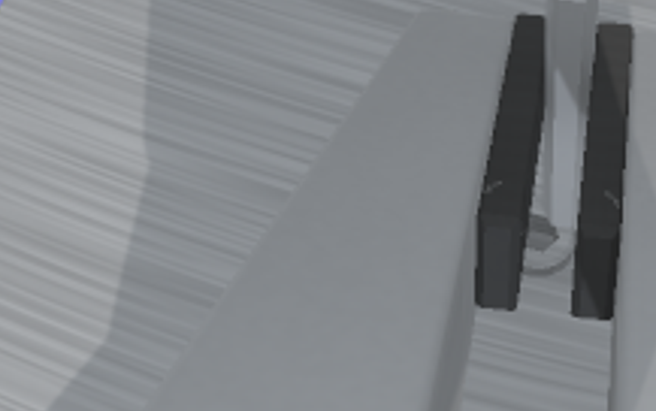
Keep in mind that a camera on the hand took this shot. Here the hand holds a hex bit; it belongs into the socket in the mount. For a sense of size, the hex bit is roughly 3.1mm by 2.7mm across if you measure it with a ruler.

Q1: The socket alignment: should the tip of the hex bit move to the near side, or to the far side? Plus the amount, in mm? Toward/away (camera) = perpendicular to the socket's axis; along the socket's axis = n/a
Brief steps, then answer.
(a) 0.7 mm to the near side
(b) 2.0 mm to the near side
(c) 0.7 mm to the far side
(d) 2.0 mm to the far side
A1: Tip at (562, 212), socket at (537, 232)
Gap along the axis ≈ 8.9 mm
Pushed straight in, it lands at (561, 255)
Its miss has a component of 21.8 px to the near side
Scale that way ≈ 10.79 px/mm
Offset = 21.8 / 10.79 = 2.0 mm
=> d

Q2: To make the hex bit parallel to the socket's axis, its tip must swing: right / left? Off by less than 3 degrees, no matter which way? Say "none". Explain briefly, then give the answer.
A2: Tip at (562, 212)
30 mm back along its center line: (572, 6)
If it were straight, that would be at (572, 6)
The difference has a component of 0.0 px right
At about 16.77 px/mm, that's 0.0 / 16.77 = 0.0 mm
Its back end leans asin(0.0 / 30) = 0° that way
=> none

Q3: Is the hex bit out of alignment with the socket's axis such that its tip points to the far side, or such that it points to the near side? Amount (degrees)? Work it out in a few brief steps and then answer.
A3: If it were straight, the hex bit would be seen about 24° from end-on
It's seen about 24° from end-on
Its back end leans 24 - 24 = 0°
=> 0 degrees
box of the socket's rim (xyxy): [516, 213, 558, 251]
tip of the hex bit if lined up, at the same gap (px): (537, 187)
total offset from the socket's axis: 2.8 mm
